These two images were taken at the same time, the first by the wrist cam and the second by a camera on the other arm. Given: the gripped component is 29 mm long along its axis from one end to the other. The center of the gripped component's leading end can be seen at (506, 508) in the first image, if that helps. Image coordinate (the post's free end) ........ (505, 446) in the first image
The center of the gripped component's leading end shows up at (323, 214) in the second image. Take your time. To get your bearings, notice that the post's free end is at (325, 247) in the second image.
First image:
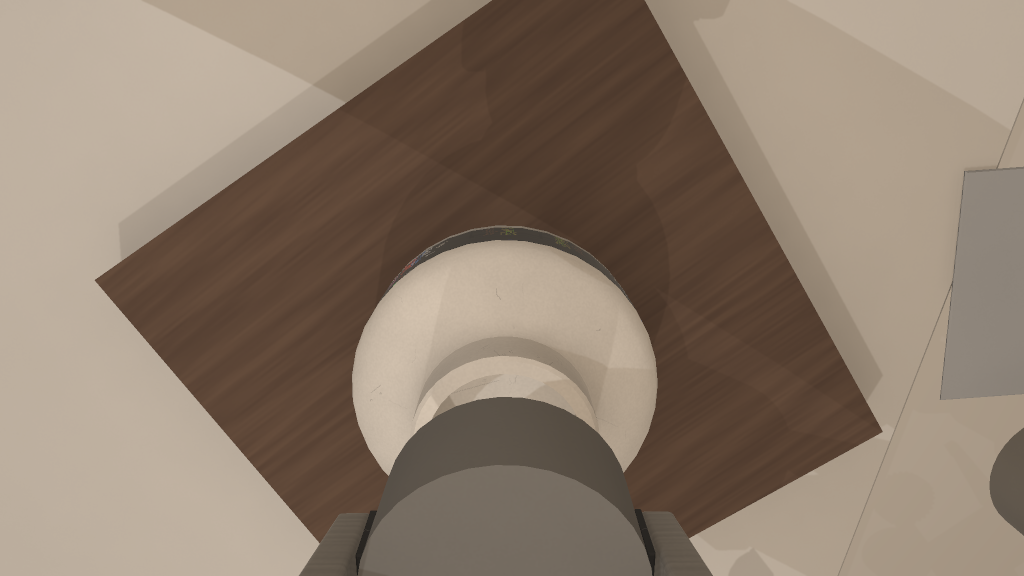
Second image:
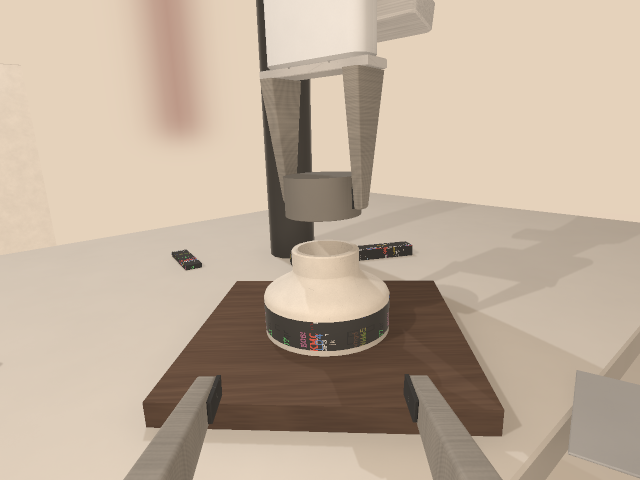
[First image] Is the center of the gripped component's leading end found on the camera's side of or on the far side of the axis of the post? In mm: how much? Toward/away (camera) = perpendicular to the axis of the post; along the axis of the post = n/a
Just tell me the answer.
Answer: 1.4 mm to the far side

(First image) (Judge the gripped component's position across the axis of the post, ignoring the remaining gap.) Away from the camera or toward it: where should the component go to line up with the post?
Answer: Toward it
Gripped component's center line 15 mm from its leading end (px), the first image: (506, 549)
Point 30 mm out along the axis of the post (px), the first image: (504, 512)
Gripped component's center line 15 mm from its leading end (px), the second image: (322, 194)
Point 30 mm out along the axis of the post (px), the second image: (324, 208)
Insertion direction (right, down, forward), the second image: [0.03, 0.97, 0.25]
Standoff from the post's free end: 26.1 mm
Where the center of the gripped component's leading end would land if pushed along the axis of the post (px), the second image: (324, 248)
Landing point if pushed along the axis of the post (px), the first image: (506, 451)
